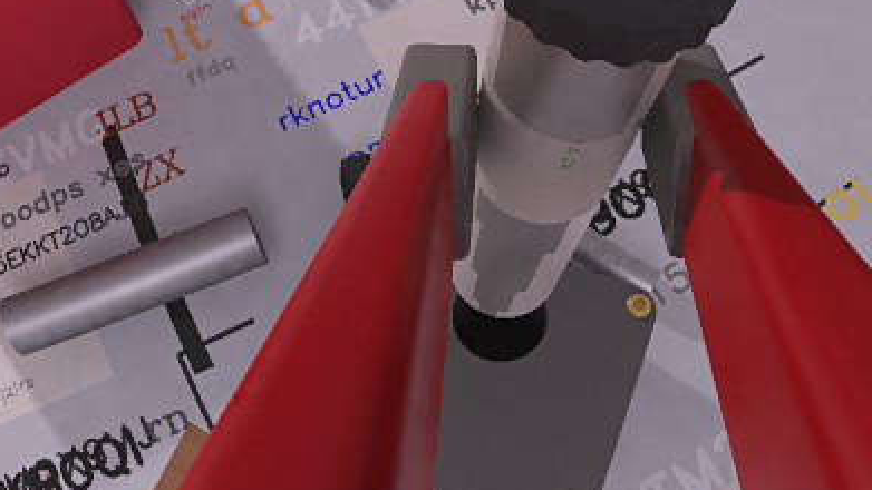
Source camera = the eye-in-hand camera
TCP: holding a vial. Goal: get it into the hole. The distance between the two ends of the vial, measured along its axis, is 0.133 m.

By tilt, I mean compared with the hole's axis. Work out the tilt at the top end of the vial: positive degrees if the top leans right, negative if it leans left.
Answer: +4°

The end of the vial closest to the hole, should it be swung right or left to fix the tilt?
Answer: It should be swung right.

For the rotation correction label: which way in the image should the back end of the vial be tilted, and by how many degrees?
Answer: Left, 4°

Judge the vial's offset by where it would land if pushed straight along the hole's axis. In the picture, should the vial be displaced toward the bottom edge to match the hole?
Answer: Yes

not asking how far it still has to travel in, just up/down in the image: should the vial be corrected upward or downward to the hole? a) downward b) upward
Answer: a
